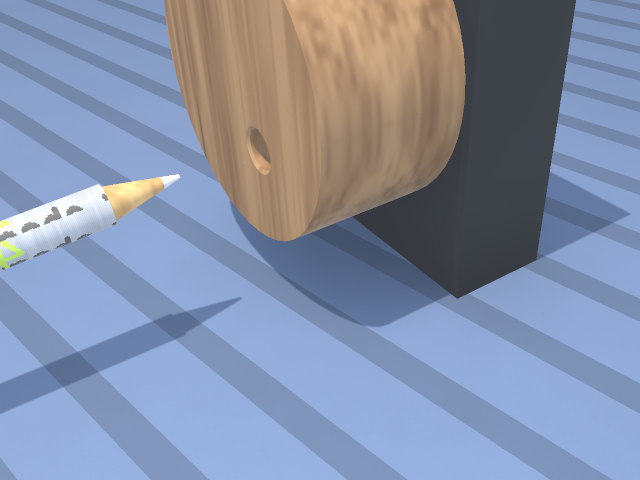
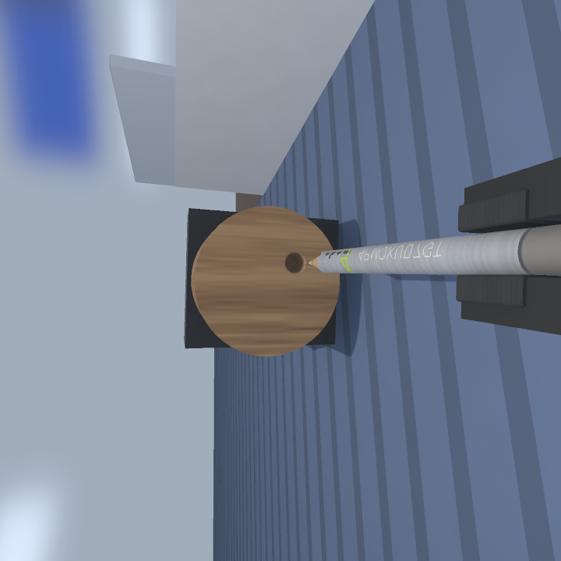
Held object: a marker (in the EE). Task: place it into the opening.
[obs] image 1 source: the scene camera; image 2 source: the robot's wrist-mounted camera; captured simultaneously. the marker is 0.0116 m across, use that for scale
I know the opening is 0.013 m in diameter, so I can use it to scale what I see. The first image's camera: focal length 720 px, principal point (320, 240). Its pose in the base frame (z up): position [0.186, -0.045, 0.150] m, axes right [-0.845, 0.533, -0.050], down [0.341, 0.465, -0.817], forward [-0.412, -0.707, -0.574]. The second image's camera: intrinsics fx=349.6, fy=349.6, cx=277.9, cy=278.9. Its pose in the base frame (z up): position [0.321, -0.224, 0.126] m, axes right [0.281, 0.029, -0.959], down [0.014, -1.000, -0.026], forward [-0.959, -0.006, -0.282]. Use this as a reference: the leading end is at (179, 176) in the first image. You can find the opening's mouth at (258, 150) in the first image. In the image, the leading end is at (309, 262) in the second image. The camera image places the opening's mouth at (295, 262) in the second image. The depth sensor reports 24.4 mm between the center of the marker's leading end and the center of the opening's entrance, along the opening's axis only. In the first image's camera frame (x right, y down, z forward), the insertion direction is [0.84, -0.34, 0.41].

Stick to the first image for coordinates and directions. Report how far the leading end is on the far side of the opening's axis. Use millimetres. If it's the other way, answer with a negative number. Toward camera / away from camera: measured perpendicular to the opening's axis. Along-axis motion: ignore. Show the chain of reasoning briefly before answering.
The first image: leading end at (179, 176), opening at (258, 150)
The second image: leading end at (309, 262), opening at (295, 262)
Let g be the gap along the axis, d the offset away from the first image's camera, and s the offset downward in the first image
s ≈ -0.1 mm
In the first image it looks 22.9 mm out along the axis: 0.93 g + 0.38 d = 22.9
In the second image it looks 0.8 mm across the axis (down is positive): 0.92 d - 0.39 s = 0.8
Solving: g = 24.3 mm, d = 0.8 mm
=> 0.8
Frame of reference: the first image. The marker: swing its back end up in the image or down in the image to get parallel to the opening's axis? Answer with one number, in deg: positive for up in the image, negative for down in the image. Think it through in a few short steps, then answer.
Leading end at (179, 176)
30 mm back along its center line: (74, 217)
If it were straight, that would be at (72, 211)
The difference has a component of 6.1 px down in the image
At about 3.88 px/mm, that's 6.1 / 3.88 = 1.6 mm
Its back end leans asin(1.6 / 30) = 3° that way, so its leading end points up in the image
=> 3
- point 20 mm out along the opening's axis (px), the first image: (195, 171)
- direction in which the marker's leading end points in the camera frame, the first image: [0.84, -0.39, 0.37]
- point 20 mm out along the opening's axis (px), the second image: (306, 261)
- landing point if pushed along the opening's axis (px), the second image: (295, 264)
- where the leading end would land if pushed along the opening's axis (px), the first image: (257, 150)
